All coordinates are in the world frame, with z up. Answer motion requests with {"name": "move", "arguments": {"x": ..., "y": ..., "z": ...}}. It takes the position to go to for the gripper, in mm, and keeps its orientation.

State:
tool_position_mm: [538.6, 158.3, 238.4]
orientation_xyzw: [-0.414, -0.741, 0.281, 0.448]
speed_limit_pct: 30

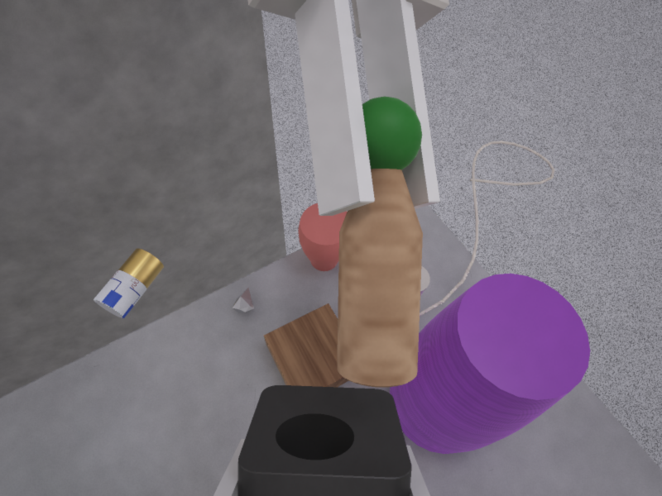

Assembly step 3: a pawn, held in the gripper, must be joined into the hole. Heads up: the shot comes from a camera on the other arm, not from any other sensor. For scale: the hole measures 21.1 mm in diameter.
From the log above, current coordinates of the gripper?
[538.6, 158.3, 238.4]
